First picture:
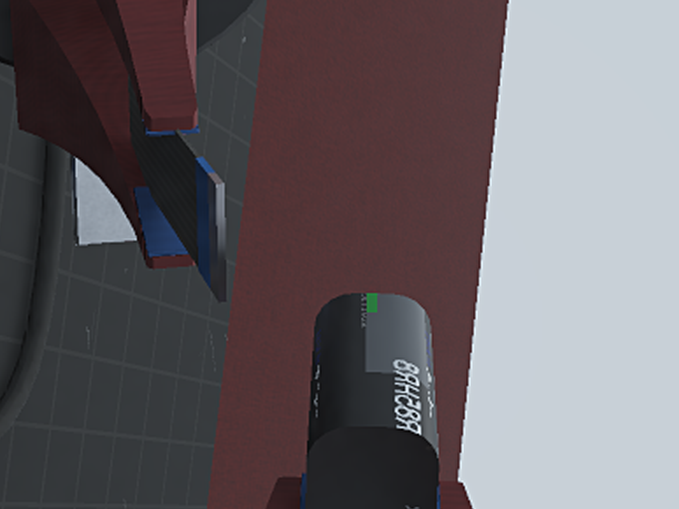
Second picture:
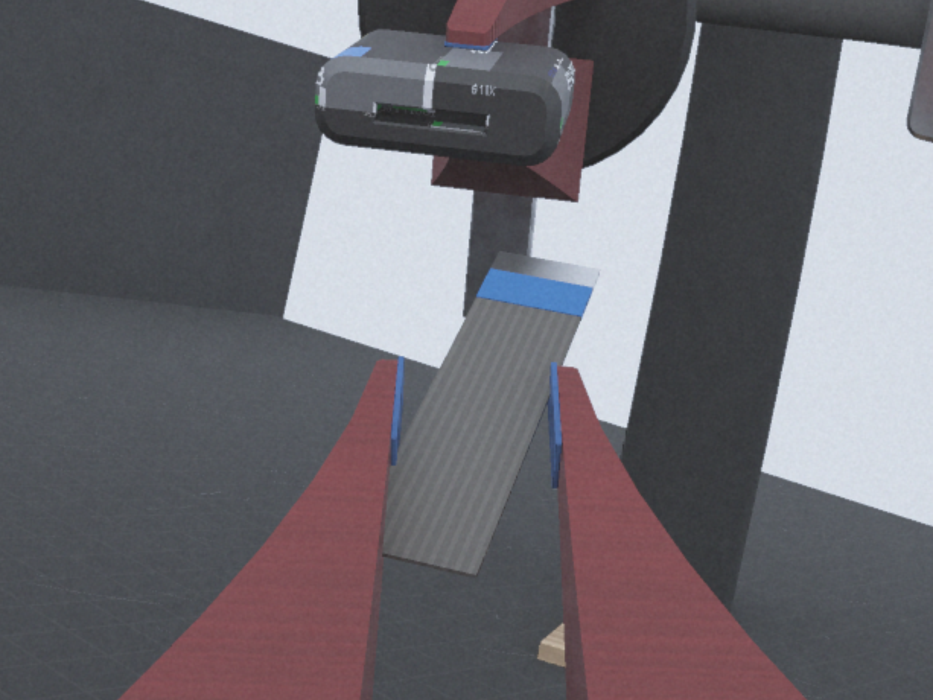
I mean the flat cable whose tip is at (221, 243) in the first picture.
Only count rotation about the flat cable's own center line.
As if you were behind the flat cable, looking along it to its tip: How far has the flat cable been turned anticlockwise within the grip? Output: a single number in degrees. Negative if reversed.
2
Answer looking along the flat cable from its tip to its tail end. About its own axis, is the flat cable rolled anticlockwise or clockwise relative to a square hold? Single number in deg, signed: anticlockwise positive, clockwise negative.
-2
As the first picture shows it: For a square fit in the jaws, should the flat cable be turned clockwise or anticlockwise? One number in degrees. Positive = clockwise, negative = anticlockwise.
-2
